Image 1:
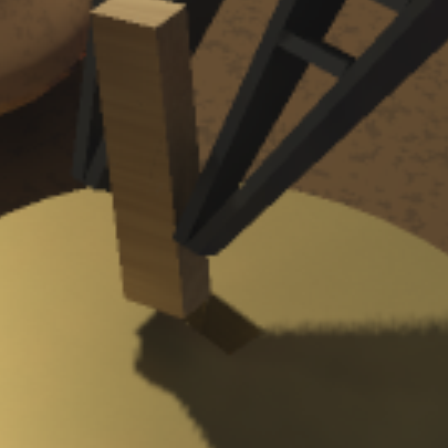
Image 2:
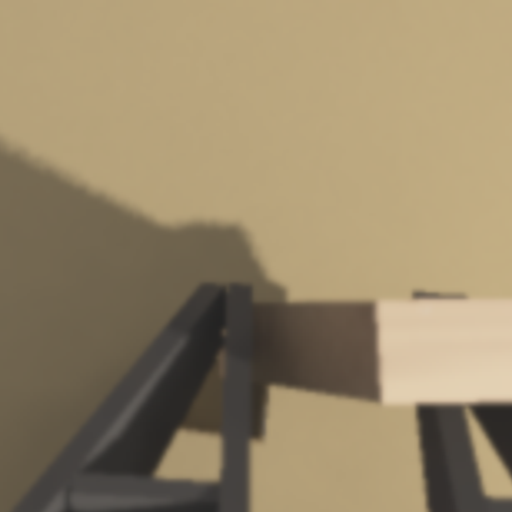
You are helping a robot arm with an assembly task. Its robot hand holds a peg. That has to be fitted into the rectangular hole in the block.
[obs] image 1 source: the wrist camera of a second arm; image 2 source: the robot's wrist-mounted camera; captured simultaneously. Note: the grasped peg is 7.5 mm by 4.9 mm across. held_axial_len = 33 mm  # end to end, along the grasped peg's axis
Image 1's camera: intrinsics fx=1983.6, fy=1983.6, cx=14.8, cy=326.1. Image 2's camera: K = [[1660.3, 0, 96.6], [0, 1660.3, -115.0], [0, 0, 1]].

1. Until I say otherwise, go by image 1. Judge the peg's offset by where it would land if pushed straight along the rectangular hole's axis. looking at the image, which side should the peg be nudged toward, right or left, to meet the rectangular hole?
right
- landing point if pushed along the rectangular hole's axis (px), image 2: [271, 339]
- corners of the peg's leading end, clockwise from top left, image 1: [124, 298], [151, 275], [211, 294], [184, 319]
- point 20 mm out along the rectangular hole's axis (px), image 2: [204, 400]
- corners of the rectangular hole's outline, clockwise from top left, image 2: [158, 348], [269, 364], [261, 440], [149, 424]

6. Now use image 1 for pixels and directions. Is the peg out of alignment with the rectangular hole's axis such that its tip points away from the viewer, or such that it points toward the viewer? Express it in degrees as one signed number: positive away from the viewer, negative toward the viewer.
-9

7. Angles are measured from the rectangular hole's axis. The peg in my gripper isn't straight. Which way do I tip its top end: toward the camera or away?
Toward the camera.
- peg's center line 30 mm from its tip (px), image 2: [432, 349]
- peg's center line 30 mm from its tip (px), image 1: [140, 35]
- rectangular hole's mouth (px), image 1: [219, 321]

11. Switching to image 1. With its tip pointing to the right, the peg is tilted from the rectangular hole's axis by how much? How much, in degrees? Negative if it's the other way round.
12

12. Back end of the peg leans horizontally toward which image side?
Left
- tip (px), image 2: [272, 338]
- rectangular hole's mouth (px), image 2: [209, 394]
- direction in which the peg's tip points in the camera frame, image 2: [-0.17, 0.24, 0.95]

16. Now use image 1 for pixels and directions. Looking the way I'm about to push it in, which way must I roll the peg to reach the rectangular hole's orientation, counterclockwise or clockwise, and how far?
Clockwise, 9°.

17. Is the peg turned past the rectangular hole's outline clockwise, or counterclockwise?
counterclockwise

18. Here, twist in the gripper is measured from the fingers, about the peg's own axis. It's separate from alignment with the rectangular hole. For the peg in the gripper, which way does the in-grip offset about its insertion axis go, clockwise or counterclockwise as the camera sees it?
counterclockwise

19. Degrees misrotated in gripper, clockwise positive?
-4°
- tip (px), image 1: [167, 296]
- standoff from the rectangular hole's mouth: 3.4 mm
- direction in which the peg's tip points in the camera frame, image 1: [0.13, 0.81, 0.57]

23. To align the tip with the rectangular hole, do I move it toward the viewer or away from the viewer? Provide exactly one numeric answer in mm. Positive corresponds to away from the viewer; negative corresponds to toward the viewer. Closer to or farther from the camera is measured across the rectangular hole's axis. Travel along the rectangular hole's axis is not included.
1.0

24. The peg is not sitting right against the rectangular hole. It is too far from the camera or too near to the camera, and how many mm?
Too near to the camera, by 1.0 mm.
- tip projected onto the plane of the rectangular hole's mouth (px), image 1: [164, 320]
